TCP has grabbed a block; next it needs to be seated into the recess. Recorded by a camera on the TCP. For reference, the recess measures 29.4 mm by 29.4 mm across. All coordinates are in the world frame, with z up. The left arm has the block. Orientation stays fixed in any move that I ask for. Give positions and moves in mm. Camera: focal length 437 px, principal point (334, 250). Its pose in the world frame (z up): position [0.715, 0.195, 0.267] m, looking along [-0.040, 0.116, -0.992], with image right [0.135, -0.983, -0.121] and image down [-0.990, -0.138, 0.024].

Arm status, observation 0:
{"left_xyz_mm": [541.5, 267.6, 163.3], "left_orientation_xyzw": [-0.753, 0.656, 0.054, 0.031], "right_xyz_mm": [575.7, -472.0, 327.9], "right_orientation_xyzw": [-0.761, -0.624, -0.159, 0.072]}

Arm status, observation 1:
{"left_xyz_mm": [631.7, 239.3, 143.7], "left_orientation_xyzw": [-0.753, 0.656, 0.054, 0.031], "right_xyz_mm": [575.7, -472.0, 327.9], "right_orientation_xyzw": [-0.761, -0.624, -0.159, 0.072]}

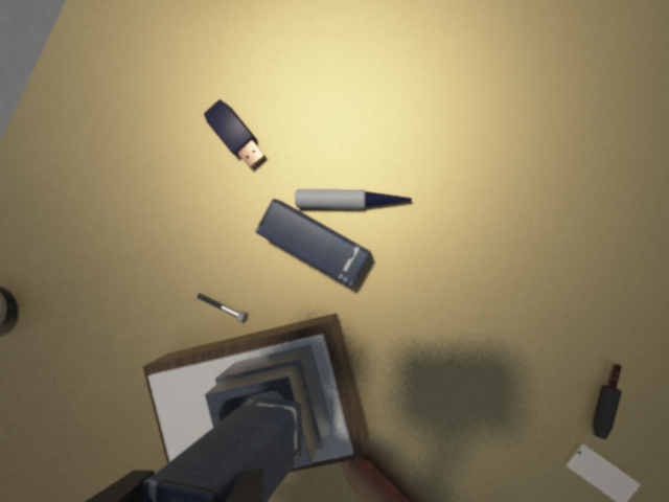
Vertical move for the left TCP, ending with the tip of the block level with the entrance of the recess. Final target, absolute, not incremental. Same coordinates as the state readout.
[631.7, 239.3, 132.8]
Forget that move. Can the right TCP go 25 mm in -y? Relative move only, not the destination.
[0.0, -25.0, 0.0]
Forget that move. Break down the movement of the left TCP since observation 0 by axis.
[90.2, -28.3, -19.6]
